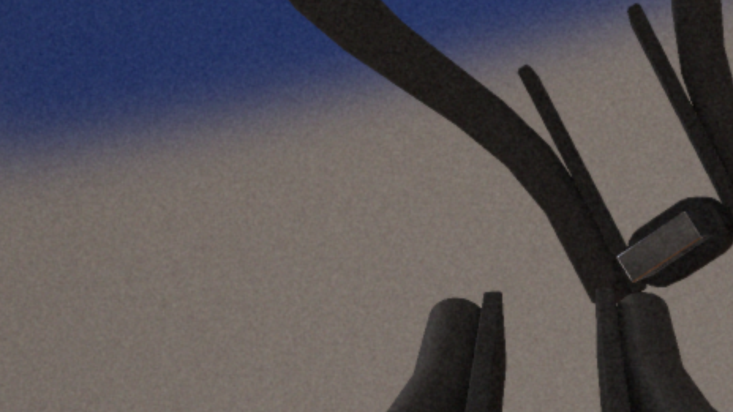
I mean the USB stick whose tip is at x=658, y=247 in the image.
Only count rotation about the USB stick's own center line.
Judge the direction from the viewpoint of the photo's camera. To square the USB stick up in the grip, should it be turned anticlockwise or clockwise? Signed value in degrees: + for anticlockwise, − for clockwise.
-5
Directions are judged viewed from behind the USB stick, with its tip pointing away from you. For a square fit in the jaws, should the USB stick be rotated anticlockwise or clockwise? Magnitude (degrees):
5° anticlockwise
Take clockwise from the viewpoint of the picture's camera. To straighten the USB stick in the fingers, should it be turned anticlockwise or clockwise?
clockwise
